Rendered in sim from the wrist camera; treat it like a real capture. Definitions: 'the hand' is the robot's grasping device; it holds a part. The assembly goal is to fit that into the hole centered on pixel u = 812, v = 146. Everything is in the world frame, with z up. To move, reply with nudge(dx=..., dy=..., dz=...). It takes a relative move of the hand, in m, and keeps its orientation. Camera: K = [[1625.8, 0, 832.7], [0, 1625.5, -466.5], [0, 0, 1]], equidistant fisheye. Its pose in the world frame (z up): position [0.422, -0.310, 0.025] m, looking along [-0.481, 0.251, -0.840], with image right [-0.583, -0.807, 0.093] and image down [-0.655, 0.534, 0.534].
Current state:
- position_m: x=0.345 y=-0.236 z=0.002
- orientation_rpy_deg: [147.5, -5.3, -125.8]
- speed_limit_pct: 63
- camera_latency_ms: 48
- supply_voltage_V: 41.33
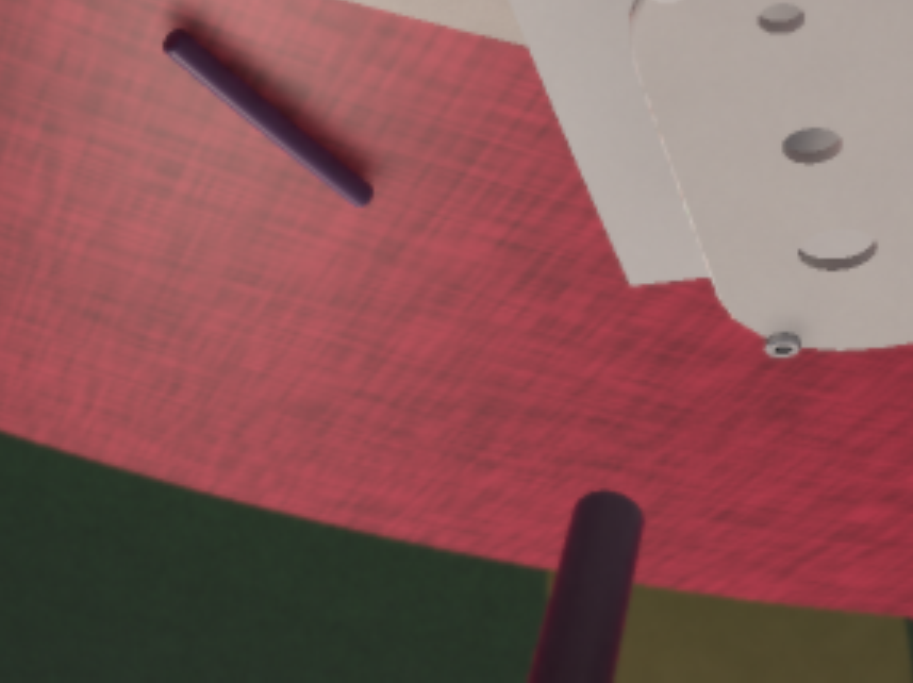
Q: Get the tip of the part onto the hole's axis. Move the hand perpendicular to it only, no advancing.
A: nudge(dx=-0.018, dy=-0.011, dz=0.000)
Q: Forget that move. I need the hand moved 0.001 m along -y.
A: nudge(dx=0.000, dy=-0.001, dz=0.000)
